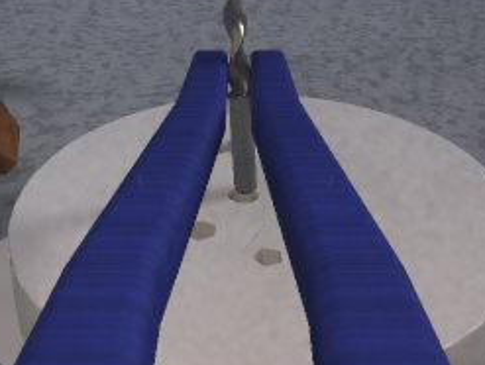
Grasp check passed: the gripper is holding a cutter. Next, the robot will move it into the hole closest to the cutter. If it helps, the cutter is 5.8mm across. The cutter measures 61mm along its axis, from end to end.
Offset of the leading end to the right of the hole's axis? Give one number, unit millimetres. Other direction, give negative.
0.6

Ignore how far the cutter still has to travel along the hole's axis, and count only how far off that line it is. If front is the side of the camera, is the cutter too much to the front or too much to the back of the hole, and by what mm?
Too much to the back, 2.3 mm.

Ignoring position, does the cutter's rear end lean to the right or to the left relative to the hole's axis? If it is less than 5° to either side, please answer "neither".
neither
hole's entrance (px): [243, 194]
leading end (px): [245, 189]
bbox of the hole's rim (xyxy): [230, 188, 256, 201]
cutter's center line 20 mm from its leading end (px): [241, 118]
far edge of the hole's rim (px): [243, 188]
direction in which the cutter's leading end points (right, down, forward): [0.05, 0.94, 0.35]
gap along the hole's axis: 0.3 mm
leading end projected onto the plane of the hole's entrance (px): [245, 190]
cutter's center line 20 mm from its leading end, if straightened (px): [245, 118]
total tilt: 3°
